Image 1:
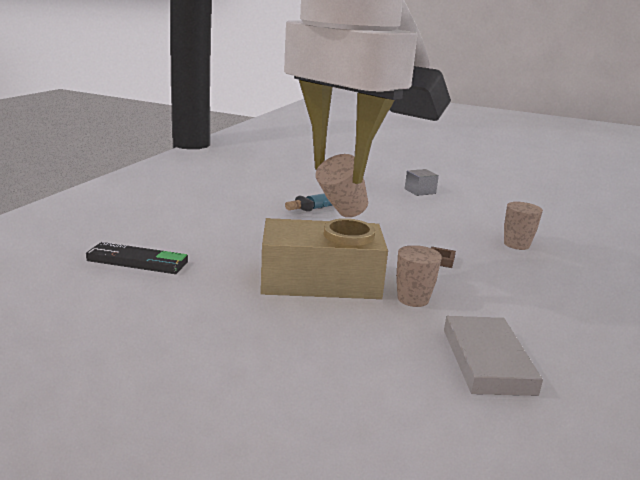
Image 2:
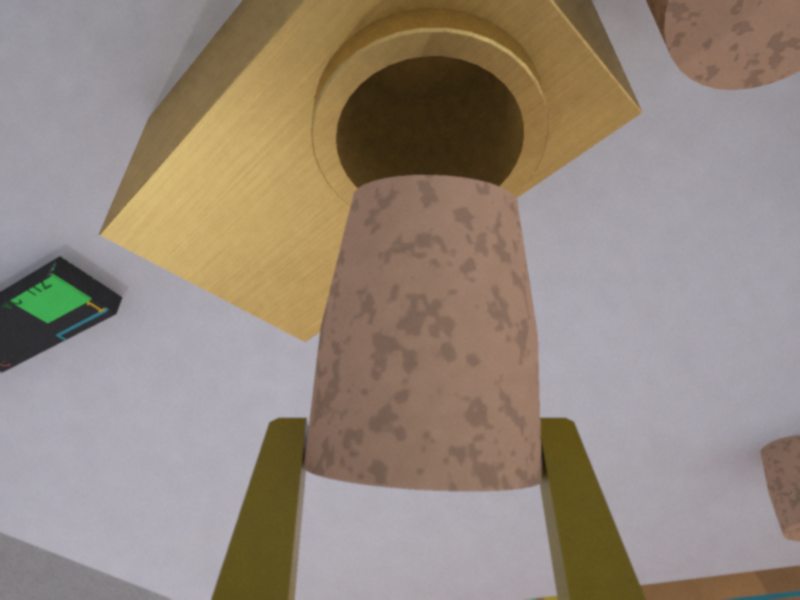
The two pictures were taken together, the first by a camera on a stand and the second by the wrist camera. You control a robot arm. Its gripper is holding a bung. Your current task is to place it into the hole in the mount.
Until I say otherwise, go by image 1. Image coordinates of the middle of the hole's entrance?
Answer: (349, 227)

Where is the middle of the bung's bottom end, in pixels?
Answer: (353, 206)

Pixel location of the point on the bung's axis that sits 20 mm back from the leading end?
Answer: (344, 187)

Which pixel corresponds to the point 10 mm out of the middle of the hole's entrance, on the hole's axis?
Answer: (350, 215)

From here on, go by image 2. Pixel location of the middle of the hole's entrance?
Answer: (429, 144)

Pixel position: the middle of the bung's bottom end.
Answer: (434, 202)

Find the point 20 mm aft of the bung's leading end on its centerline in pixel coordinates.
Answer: (428, 335)

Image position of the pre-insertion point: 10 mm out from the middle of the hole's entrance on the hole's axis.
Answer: (432, 181)

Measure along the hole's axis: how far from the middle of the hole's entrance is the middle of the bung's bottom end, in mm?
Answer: 18 mm

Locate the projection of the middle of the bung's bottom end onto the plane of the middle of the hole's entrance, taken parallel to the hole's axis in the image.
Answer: (429, 133)

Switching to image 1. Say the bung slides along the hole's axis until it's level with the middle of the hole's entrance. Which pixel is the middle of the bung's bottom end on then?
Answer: (351, 226)

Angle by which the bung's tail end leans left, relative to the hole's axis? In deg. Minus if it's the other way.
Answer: 22.3

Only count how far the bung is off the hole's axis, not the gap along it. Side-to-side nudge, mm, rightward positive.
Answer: -1 mm

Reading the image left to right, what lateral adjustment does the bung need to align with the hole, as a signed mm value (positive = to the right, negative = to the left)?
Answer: -1 mm

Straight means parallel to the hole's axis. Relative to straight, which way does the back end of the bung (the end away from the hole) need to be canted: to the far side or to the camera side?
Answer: Far side

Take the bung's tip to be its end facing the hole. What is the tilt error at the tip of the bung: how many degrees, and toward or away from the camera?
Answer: 24.2° away from the camera

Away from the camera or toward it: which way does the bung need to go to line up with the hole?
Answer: toward

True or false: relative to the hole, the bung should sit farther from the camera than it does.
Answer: False

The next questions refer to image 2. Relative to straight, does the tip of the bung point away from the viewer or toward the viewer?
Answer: toward

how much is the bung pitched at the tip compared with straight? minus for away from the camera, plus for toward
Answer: +31.9°
